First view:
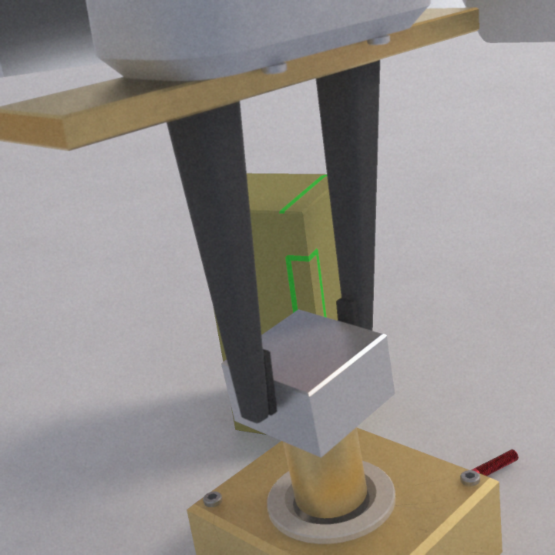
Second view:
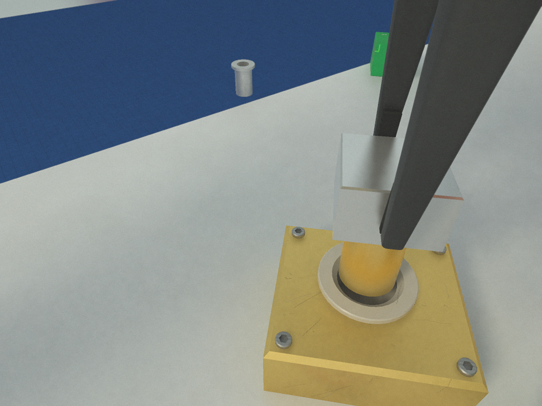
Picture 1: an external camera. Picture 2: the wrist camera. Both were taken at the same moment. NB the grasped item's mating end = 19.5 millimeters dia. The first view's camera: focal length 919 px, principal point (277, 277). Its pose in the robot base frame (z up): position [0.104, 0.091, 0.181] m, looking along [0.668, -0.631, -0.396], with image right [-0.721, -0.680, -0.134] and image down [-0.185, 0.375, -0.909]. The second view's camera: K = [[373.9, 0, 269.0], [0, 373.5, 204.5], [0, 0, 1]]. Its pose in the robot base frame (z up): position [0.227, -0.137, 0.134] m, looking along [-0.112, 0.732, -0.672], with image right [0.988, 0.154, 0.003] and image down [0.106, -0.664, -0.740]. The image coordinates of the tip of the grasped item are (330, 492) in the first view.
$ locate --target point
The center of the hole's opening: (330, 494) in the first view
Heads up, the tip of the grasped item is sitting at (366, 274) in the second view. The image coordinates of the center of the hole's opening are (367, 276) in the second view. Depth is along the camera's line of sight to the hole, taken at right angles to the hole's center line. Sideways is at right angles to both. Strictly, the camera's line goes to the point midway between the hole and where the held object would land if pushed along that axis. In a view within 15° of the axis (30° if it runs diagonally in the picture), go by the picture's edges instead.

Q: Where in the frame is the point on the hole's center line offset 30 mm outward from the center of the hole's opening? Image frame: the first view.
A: (317, 398)

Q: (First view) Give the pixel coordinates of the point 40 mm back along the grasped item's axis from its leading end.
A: (307, 368)

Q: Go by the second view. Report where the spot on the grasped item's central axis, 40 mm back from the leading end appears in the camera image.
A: (390, 179)

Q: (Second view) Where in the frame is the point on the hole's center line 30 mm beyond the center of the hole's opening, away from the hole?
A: (385, 214)

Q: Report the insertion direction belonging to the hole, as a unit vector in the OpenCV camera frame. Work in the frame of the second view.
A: [0.00, 0.74, 0.67]

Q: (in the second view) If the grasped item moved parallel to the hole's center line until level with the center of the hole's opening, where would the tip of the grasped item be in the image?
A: (366, 275)

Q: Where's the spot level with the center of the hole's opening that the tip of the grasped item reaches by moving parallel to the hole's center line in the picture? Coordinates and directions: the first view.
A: (331, 495)

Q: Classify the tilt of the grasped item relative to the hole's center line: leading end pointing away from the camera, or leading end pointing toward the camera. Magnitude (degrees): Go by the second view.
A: Toward, 4°

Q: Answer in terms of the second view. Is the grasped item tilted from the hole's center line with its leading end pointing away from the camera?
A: No

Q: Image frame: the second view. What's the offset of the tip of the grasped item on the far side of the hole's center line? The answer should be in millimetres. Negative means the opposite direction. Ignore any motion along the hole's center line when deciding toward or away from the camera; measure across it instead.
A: +0.1

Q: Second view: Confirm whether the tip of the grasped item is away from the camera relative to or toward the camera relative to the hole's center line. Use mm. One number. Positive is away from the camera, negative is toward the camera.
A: +0.1

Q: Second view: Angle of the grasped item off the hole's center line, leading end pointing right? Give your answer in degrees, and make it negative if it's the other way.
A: +1

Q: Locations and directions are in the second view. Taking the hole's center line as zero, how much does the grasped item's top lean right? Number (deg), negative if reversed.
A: -1

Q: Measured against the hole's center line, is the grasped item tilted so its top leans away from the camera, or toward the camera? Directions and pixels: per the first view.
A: Toward

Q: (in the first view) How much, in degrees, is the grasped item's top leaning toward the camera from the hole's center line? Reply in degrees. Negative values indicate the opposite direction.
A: +3
